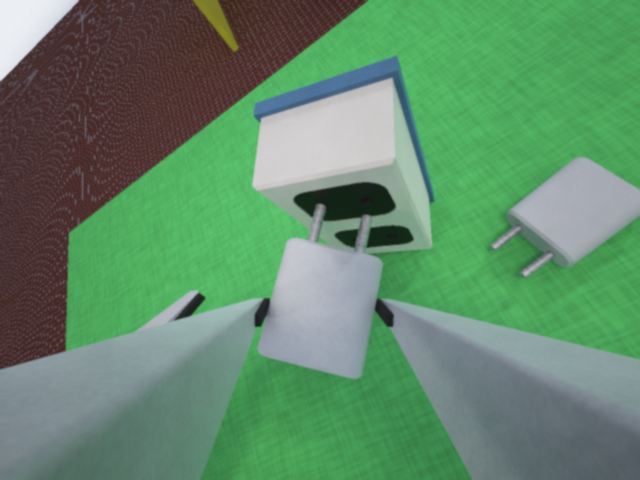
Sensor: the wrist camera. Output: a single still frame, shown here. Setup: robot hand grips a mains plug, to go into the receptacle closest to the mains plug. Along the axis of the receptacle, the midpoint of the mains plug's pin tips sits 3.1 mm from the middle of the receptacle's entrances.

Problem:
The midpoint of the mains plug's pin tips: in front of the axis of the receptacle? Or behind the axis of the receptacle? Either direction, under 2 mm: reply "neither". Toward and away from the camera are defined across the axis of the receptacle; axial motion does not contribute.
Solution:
neither
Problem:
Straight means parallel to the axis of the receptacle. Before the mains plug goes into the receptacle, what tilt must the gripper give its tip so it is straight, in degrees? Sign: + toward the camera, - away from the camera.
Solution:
-2.9°
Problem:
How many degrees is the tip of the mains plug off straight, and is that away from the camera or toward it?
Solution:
2.9°, toward the camera
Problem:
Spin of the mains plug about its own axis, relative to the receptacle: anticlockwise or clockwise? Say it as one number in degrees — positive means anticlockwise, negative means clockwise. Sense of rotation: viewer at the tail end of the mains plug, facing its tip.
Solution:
-26.9
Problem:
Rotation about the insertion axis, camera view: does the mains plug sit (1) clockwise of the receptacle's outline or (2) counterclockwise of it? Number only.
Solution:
1
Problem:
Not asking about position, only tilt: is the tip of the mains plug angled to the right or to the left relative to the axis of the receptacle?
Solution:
right
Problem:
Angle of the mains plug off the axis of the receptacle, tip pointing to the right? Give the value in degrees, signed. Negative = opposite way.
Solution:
+10.9
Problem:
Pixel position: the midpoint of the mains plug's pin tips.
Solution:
[344, 210]
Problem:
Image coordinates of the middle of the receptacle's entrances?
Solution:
[344, 204]
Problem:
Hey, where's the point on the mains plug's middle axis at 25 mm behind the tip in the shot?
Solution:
[330, 269]
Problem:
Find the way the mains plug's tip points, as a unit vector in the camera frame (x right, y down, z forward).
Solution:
[0.23, -0.94, 0.25]
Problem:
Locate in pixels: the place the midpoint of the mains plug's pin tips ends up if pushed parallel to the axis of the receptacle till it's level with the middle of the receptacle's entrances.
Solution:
[344, 203]
